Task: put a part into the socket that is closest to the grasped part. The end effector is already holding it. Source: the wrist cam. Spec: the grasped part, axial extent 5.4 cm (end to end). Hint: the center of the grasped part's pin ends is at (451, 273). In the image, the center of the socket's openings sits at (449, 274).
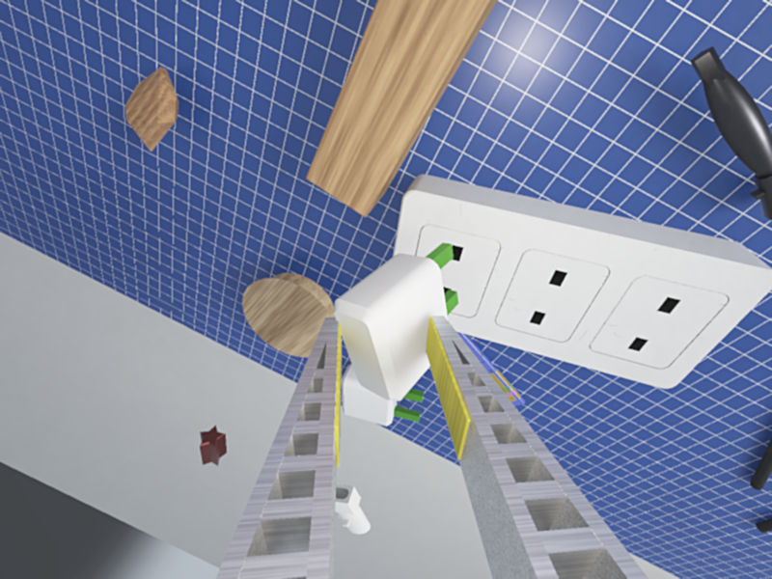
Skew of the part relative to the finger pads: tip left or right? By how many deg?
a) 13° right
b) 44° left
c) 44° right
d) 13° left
c
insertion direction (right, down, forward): [0.26, -0.55, 0.79]

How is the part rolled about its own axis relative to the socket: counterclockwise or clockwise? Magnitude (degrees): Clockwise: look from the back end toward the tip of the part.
20° counterclockwise

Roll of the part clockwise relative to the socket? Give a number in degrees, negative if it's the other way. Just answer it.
-20
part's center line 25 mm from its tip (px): (416, 307)

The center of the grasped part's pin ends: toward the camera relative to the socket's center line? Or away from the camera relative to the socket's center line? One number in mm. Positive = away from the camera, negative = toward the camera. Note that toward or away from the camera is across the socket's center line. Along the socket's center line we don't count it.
-8.0

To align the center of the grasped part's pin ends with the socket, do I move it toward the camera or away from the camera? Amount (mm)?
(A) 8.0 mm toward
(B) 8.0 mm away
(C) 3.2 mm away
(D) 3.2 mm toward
B
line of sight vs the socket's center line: 32°

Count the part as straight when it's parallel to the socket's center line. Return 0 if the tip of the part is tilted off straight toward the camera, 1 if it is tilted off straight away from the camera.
0

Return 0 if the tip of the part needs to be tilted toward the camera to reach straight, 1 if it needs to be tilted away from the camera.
1
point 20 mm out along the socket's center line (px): (444, 299)

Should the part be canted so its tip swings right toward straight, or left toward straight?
Left

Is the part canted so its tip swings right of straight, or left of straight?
Right

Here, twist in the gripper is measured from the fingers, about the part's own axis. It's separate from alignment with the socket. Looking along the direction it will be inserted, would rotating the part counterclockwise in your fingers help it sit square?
No

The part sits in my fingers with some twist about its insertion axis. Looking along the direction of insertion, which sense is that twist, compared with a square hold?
Counterclockwise
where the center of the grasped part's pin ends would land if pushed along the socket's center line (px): (454, 259)
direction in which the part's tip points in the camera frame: [0.63, -0.52, 0.58]
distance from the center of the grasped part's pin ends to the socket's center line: 8.0 mm
